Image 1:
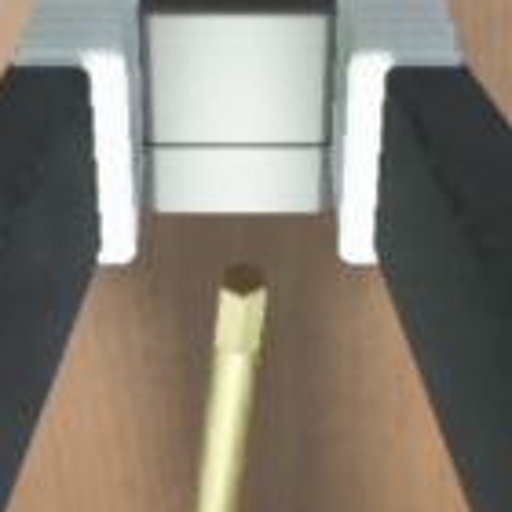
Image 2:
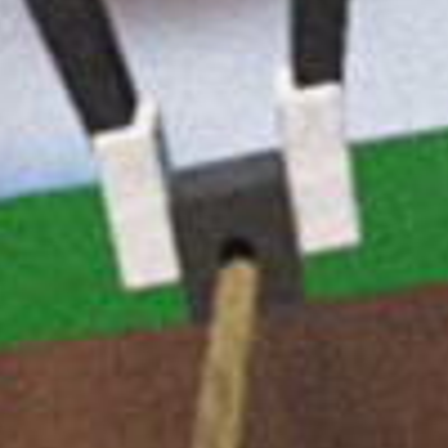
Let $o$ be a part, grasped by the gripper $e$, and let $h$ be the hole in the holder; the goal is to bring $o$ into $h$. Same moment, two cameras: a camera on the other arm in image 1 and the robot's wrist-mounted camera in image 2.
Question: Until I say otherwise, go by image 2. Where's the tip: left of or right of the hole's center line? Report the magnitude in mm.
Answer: 0 mm
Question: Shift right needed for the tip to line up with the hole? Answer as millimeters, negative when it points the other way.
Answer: 0
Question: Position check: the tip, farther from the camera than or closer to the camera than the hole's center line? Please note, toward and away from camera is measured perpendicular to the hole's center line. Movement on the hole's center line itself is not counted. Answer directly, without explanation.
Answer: closer
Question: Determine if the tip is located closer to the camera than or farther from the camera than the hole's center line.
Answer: closer
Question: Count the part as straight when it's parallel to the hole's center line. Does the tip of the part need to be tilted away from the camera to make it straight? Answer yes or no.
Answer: yes
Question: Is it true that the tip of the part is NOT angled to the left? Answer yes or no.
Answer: yes
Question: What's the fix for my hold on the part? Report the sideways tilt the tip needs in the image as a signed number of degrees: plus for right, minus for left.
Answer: -3.4°
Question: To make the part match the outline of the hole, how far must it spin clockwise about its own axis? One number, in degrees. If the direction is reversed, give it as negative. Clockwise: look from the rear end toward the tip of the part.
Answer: -2.8
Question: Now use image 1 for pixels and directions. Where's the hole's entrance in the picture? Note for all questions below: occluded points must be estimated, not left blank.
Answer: (237, 152)
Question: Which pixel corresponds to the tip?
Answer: (243, 278)
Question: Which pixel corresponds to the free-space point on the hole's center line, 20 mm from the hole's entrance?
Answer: (237, 288)
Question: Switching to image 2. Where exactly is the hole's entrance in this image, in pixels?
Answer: (237, 255)
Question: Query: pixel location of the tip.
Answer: (240, 276)
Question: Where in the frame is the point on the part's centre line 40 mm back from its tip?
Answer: (221, 411)
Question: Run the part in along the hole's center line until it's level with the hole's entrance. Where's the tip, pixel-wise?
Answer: (240, 244)
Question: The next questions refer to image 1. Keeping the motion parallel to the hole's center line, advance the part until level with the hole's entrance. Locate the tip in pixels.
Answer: (244, 160)
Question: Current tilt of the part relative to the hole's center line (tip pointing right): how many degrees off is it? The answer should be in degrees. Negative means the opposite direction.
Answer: 4.8
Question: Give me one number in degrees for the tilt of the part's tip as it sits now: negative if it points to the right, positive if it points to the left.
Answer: -4.8°
